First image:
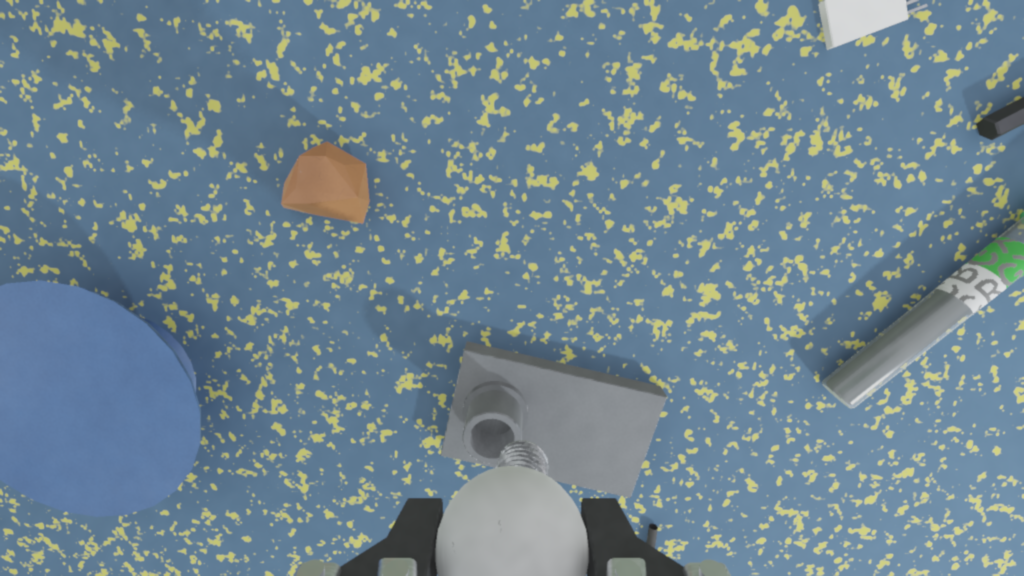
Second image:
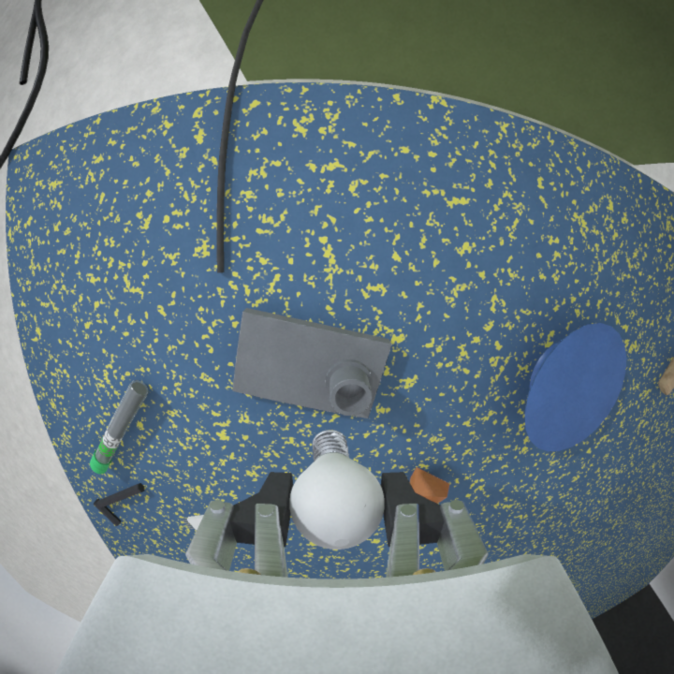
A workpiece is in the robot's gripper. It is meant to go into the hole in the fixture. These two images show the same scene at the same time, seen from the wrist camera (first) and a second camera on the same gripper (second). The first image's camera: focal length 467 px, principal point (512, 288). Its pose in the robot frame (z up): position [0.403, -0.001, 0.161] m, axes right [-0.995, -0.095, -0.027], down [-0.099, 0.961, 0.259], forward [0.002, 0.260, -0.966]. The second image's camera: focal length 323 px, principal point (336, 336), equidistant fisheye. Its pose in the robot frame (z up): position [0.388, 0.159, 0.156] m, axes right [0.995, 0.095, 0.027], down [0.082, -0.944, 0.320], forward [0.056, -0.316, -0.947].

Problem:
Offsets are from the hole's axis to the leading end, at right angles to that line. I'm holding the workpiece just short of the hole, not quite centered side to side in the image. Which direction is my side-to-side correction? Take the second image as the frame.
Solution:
Rightward.

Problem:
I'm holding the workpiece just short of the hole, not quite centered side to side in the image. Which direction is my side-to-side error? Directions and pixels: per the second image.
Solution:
Leftward.

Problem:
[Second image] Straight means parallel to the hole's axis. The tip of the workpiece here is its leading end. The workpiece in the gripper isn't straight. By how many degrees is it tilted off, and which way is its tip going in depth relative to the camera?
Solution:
5°, tip toward the camera

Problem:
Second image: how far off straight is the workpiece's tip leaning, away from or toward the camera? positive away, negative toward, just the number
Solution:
-5°

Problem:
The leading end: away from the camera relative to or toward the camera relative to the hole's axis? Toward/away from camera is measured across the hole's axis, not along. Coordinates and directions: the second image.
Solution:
away

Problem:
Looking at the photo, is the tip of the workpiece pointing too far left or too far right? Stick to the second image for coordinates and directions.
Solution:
It's pointing too far left.

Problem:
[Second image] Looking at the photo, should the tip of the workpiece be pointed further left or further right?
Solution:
It should be pointed further right.
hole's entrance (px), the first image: (492, 438)
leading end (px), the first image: (523, 462)
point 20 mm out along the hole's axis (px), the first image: (487, 479)
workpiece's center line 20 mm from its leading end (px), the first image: (517, 509)
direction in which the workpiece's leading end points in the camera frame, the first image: [0.10, -0.18, 0.98]
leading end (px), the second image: (329, 441)
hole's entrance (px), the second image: (351, 398)
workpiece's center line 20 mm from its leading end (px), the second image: (333, 477)
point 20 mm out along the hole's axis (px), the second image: (354, 422)
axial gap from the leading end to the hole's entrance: 22.6 mm
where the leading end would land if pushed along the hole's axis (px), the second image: (329, 412)
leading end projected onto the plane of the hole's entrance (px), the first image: (523, 418)

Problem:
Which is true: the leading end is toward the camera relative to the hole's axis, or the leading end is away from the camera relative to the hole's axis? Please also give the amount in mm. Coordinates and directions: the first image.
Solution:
8.2 mm toward
